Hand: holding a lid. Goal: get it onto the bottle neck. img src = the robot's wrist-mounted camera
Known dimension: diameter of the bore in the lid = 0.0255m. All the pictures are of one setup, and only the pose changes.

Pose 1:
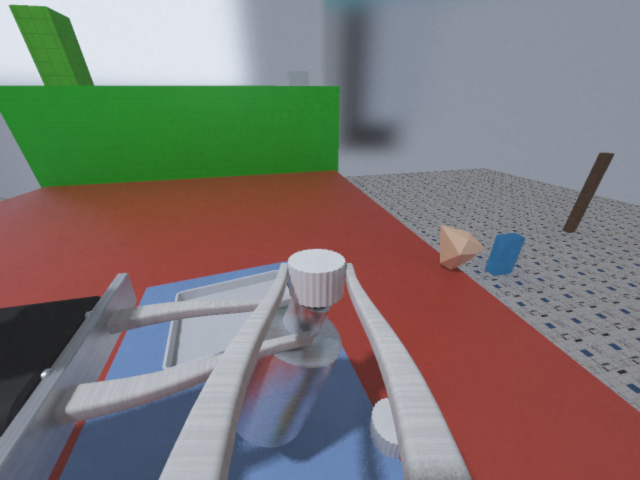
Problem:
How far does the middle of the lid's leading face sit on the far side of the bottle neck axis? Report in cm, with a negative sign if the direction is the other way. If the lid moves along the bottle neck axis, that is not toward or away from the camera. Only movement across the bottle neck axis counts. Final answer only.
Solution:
-0.2
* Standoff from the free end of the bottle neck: 0.7 cm

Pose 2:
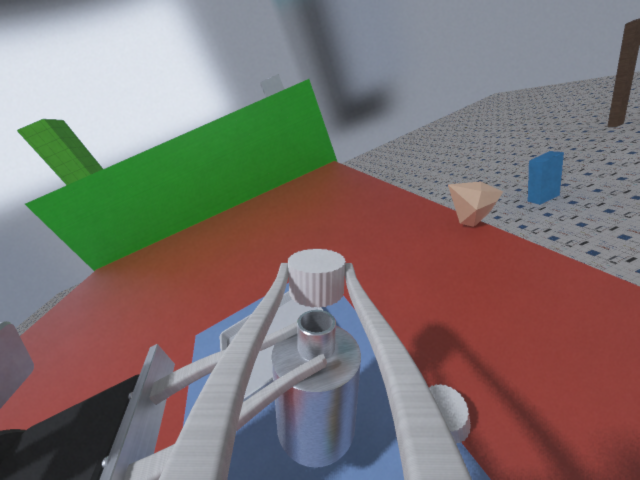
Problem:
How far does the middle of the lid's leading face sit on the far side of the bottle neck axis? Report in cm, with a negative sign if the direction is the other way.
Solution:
0.0
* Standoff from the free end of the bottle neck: 2.1 cm

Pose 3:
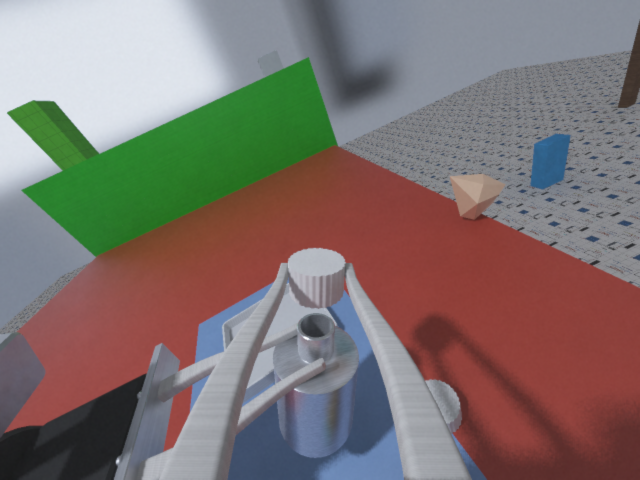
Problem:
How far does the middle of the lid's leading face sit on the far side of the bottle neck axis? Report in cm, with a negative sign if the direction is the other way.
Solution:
0.0
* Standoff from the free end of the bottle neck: 2.6 cm

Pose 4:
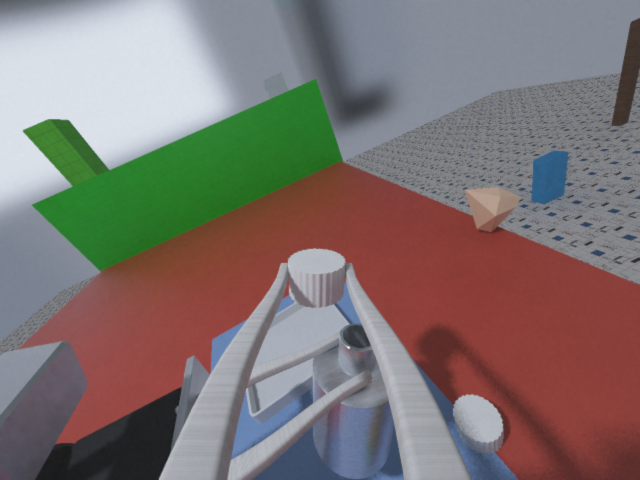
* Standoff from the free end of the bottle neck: 3.0 cm

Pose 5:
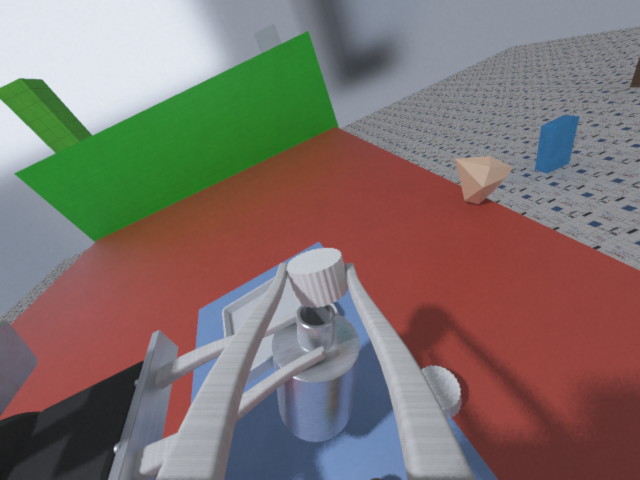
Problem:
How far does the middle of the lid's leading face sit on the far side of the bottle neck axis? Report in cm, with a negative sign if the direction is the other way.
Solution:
0.1
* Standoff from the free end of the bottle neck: 1.7 cm

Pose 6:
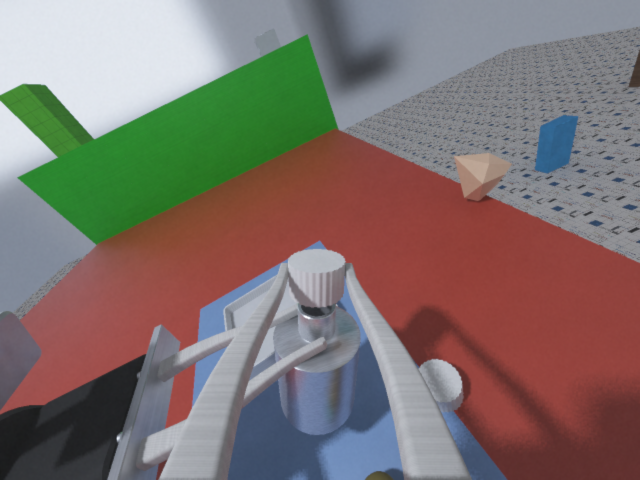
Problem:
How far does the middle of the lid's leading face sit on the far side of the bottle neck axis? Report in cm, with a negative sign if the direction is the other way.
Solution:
-0.3
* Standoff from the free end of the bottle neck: 1.2 cm

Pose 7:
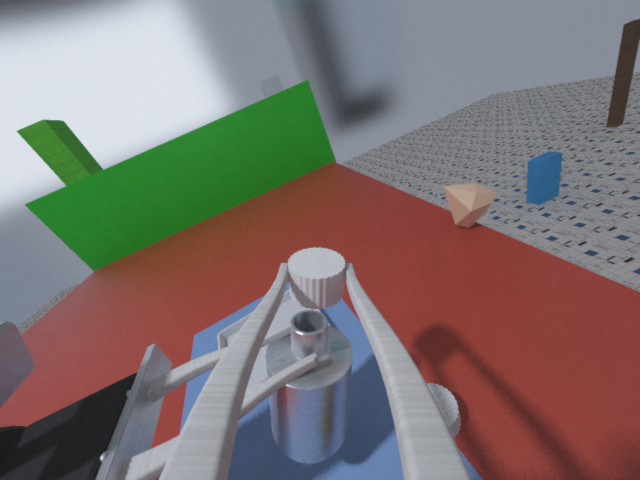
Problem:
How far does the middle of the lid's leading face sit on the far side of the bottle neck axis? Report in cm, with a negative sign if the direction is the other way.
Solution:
-0.2
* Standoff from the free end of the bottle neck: 2.3 cm

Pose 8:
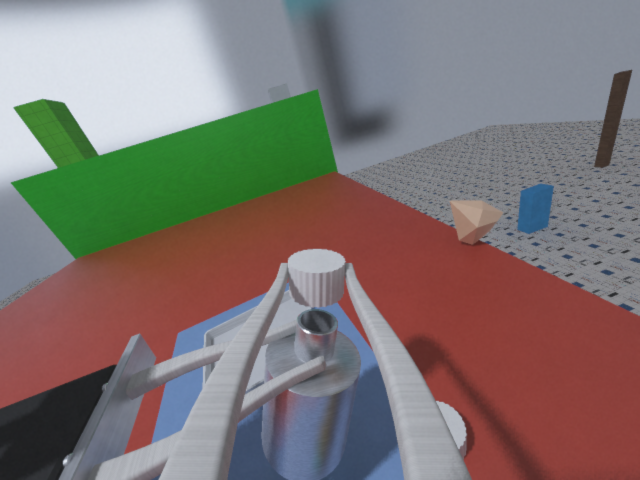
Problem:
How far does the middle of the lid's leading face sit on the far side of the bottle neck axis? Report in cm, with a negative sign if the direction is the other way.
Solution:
0.7
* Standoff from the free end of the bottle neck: 1.5 cm
